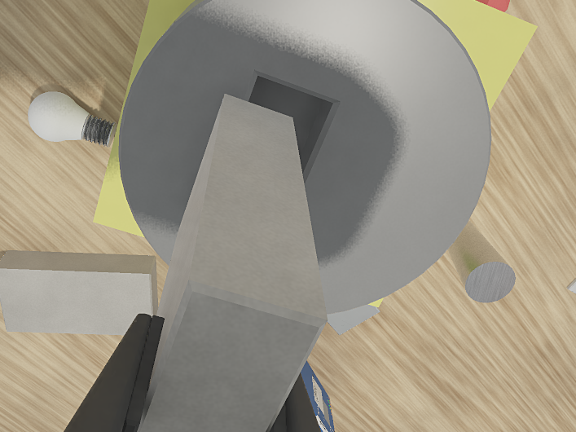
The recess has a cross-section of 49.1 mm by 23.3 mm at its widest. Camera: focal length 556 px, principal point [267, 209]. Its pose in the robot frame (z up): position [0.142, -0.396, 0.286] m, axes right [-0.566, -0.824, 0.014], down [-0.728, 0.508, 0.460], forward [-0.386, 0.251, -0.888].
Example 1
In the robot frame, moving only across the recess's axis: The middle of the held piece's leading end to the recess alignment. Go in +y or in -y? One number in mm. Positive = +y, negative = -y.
-8
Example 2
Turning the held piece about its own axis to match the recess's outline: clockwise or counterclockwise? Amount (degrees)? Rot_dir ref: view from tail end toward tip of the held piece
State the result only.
0 degrees
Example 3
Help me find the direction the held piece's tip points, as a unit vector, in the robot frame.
[0.00, 0.00, -1.00]
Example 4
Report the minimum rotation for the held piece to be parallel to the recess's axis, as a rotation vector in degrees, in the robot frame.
[0, 0, 0]
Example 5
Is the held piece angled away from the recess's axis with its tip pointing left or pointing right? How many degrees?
0 degrees
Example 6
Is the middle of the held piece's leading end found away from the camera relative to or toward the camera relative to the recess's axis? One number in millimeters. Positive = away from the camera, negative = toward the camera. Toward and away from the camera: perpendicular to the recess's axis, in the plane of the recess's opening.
1
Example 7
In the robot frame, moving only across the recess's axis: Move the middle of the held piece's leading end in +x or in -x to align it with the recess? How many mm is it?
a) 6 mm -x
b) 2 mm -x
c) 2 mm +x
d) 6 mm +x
a
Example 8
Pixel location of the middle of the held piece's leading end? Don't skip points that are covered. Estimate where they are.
[232, 176]
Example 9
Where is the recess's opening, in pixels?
[266, 166]
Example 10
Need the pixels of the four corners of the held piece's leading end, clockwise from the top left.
[227, 96], [288, 118], [237, 245], [181, 228]
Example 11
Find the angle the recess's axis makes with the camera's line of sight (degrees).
23 degrees
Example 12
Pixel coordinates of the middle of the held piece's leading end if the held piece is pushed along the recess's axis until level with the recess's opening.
[233, 166]
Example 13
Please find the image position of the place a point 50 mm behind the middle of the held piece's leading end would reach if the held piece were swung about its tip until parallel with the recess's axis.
[222, 272]
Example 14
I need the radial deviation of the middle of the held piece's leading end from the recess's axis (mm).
10 mm
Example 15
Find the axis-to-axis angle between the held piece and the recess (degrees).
0 degrees
